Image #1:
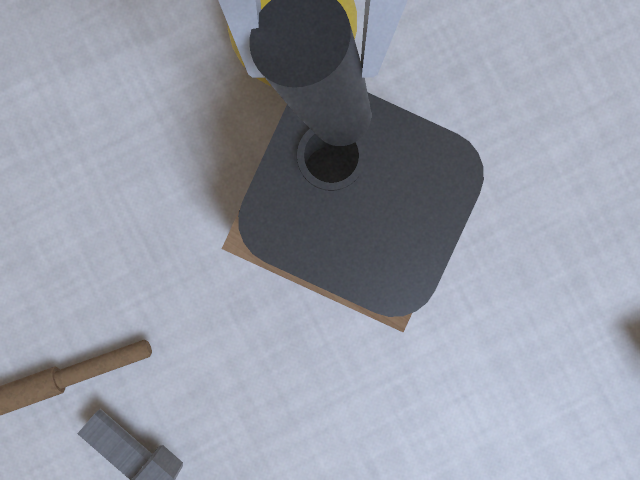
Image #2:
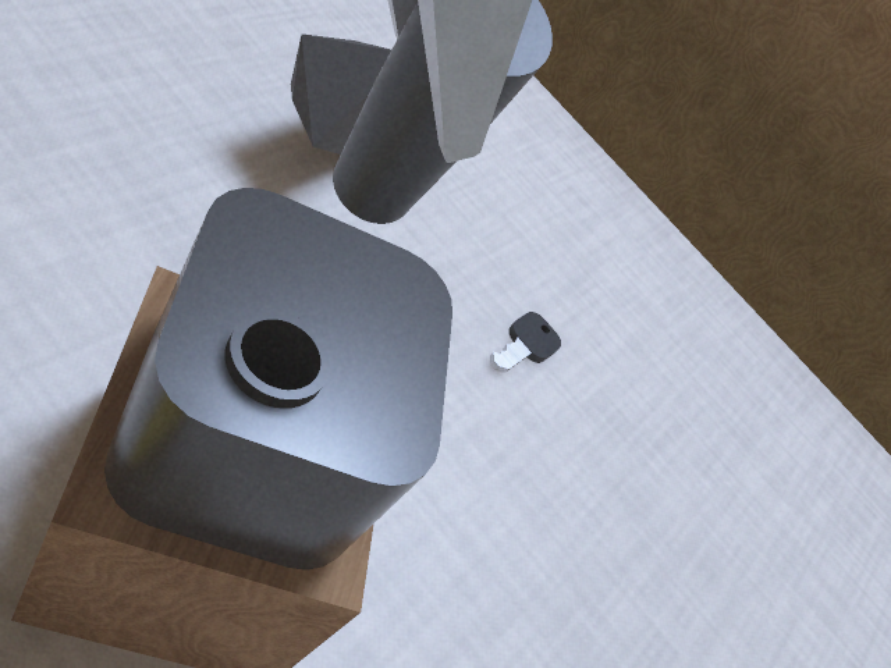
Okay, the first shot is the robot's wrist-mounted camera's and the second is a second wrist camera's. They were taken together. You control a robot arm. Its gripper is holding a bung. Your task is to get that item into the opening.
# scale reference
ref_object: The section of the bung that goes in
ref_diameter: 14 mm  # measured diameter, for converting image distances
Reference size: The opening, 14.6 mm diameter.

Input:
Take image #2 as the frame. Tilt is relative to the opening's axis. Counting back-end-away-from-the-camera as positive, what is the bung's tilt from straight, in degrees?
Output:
-14.3 degrees
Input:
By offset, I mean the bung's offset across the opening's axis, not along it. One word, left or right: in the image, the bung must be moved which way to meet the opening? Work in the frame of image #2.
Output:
right
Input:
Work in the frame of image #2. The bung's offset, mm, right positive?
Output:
-2.0 mm
